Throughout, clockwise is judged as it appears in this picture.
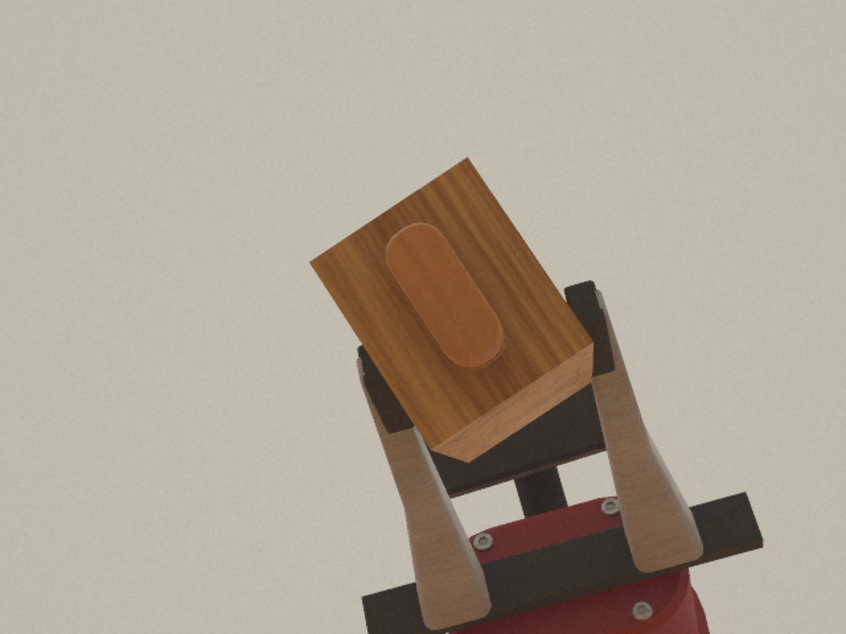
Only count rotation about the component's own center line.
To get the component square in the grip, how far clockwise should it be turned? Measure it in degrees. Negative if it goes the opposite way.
17.7
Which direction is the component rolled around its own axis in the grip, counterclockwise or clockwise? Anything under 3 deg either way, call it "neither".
Counterclockwise
